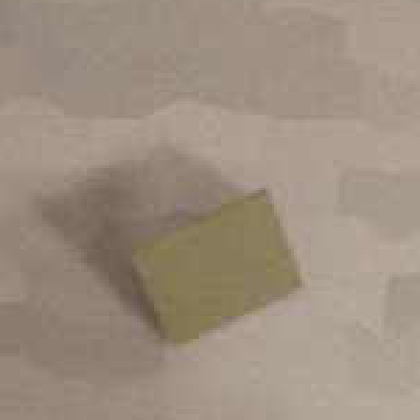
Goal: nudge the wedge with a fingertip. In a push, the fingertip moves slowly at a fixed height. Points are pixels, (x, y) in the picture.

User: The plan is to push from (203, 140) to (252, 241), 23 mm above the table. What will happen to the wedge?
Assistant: It slides, and turns clockwise by about 45° (seen from above).
